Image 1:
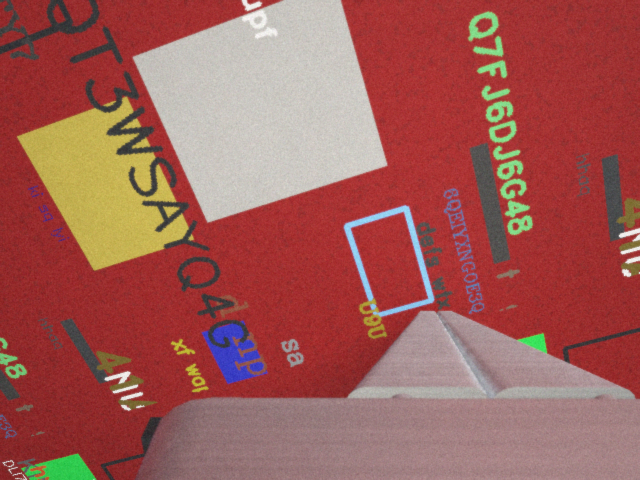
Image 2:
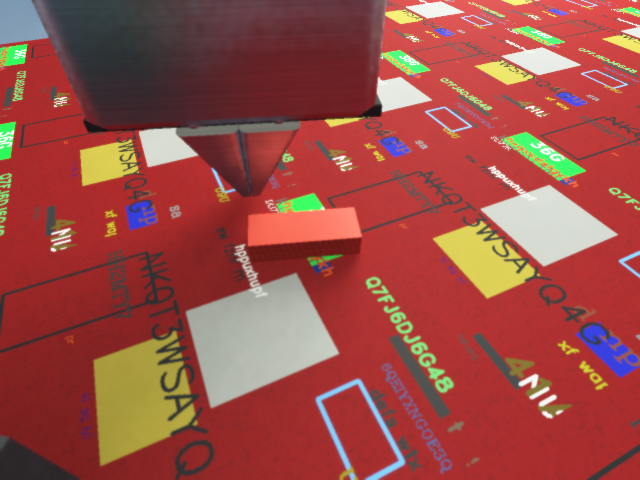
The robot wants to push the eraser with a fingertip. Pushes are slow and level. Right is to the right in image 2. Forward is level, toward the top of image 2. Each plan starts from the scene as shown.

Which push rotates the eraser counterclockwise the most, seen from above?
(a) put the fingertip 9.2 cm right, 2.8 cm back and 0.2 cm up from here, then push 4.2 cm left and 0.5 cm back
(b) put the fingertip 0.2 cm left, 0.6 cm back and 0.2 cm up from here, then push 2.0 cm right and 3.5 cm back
(b)

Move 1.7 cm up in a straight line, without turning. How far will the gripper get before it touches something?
All the way

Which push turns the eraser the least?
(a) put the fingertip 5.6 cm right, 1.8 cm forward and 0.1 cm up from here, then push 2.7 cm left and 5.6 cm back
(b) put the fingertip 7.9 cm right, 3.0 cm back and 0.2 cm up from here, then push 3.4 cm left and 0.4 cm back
(b)

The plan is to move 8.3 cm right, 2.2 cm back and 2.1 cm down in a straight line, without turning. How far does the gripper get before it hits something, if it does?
About 2.1 cm

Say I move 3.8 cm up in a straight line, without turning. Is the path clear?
Yes

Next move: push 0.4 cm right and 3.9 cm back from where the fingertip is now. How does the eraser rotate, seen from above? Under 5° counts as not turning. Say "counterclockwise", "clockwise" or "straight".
counterclockwise

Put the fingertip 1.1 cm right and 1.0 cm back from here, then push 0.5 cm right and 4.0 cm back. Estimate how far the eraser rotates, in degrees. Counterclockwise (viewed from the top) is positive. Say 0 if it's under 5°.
56

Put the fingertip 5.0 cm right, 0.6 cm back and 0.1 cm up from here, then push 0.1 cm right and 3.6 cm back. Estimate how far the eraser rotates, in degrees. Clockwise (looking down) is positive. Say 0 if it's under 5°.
47

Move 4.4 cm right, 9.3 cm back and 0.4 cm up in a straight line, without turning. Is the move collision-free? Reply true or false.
false

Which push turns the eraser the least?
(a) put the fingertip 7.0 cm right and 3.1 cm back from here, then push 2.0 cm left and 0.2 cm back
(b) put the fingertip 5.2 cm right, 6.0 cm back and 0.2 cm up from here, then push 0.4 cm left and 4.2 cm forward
(a)

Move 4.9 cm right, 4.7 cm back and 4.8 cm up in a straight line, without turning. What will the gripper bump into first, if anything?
Nothing
